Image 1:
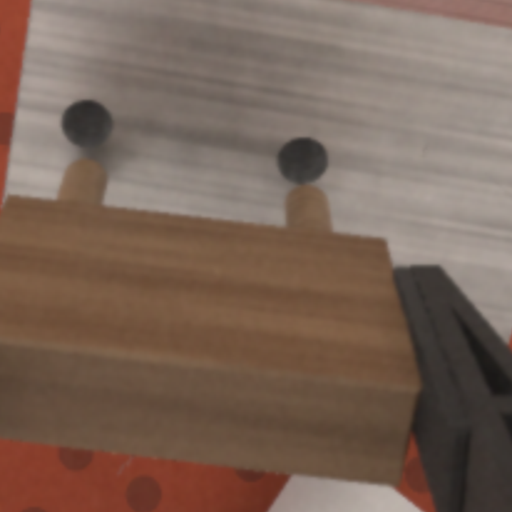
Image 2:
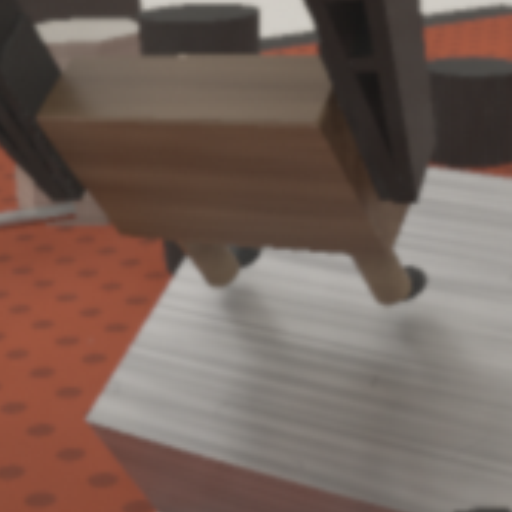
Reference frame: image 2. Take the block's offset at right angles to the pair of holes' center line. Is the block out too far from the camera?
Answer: No
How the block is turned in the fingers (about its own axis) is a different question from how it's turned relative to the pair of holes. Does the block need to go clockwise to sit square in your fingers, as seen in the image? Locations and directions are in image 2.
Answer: No
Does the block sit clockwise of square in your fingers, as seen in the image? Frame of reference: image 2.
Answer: Yes
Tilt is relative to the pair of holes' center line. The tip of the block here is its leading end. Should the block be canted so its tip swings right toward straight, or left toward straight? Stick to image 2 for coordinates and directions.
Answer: Left
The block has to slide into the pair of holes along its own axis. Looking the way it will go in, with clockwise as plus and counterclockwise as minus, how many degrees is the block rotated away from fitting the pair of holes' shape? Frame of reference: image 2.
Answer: -4.4°
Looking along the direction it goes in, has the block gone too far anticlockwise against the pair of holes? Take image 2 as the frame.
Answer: Yes
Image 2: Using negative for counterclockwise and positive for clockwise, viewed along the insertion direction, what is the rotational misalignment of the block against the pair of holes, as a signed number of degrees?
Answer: -4.4°
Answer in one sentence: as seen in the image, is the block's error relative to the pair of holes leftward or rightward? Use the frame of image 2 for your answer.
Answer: Its error is leftward.
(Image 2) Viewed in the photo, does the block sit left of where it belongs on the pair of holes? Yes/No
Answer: Yes
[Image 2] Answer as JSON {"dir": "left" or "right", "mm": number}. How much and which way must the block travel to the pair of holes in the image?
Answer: {"dir": "right", "mm": 3}
